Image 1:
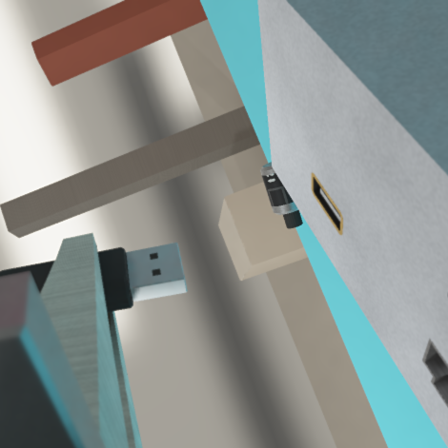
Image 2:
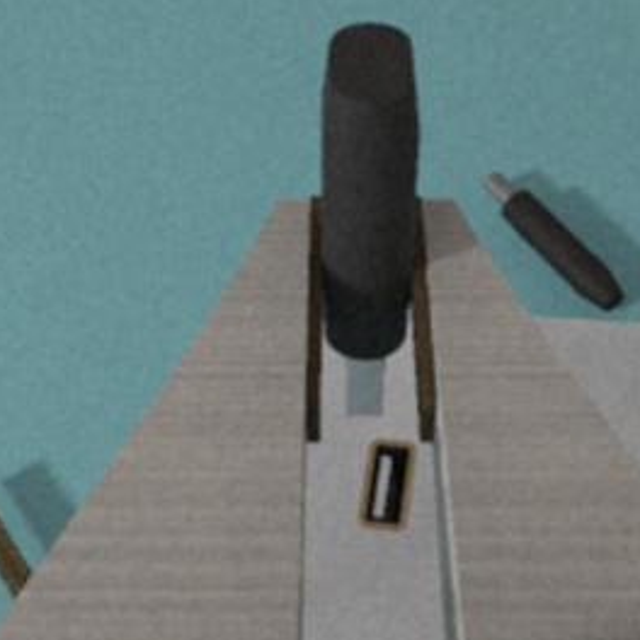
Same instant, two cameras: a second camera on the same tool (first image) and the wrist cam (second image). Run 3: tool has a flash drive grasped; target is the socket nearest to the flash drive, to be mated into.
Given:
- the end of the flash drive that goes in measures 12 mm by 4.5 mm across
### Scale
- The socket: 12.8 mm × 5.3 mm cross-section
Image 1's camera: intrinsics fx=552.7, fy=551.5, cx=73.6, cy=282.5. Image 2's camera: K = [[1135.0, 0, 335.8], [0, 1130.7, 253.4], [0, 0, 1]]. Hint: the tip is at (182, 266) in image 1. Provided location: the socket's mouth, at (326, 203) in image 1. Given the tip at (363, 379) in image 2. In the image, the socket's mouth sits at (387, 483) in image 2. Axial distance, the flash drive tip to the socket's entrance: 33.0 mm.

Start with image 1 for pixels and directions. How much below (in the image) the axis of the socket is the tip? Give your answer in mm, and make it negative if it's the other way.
2.2

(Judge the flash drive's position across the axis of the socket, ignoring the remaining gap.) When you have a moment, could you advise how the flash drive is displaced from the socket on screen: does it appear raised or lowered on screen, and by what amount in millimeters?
Lowered, 2.2 mm

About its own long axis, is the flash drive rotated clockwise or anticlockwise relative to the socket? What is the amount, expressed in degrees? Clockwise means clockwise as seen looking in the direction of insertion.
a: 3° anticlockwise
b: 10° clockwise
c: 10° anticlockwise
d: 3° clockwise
c

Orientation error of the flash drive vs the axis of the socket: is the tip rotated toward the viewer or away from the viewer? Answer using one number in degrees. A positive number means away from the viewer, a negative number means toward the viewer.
-1

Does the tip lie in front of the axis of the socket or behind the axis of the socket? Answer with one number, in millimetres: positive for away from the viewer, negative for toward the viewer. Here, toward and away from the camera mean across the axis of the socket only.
-1.6

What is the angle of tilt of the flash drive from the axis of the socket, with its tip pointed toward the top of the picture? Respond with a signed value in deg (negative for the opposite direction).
-10

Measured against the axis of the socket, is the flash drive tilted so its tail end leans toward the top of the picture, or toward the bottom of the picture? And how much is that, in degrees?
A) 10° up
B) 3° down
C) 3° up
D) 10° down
A
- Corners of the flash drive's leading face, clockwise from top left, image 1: (177, 241), (185, 278), (187, 292), (179, 256)
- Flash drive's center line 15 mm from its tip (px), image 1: (115, 279)
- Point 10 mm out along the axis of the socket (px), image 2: (382, 450)
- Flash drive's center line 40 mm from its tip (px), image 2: (369, 120)
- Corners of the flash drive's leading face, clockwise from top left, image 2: (344, 342), (380, 342), (382, 417), (345, 417)
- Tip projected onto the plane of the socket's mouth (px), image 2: (384, 500)
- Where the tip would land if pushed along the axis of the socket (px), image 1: (332, 212)
